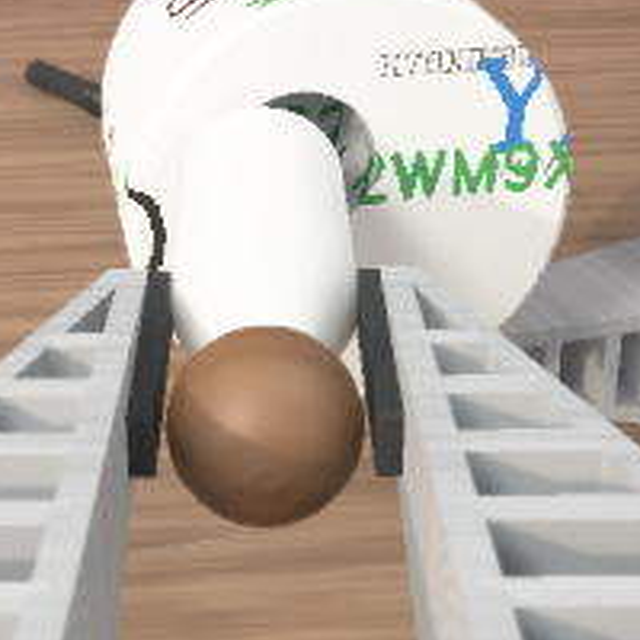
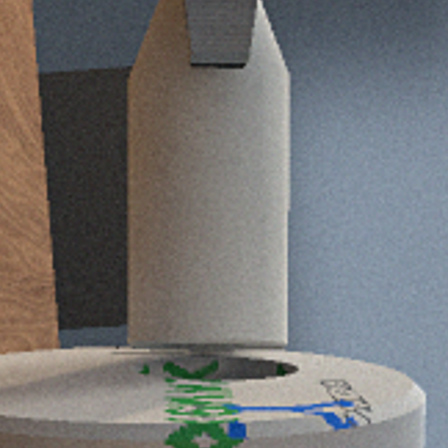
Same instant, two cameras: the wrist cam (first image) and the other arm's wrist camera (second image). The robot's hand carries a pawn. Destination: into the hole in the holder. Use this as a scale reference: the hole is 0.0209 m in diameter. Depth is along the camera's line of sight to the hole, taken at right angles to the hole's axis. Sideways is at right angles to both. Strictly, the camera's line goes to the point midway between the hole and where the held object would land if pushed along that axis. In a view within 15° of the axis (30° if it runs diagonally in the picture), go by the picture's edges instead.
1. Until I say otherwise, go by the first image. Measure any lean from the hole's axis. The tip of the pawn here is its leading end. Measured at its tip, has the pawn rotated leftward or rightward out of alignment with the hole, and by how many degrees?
Rightward, 9°

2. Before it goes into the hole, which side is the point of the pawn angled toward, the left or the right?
It's angled toward the right.

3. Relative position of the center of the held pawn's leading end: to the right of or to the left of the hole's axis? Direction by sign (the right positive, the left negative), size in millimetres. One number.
-5.2

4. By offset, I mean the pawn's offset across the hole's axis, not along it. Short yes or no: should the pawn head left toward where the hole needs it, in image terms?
No

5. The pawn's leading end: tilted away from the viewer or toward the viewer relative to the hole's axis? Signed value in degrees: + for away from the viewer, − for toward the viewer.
4

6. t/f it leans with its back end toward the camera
true
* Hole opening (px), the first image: (300, 166)
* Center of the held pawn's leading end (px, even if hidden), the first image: (263, 180)
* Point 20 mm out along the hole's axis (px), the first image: (334, 230)
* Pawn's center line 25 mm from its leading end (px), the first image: (264, 267)
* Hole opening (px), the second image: (214, 367)
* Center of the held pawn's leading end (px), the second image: (207, 347)
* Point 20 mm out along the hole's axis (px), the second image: (216, 205)
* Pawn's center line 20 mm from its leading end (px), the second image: (208, 192)
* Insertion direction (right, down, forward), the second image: [0.00, 0.98, 0.20]
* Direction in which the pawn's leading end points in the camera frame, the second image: [-0.01, 1.00, 0.02]
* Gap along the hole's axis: 1.9 mm
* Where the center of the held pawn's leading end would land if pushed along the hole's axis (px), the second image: (207, 362)
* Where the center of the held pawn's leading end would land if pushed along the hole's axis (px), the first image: (260, 174)
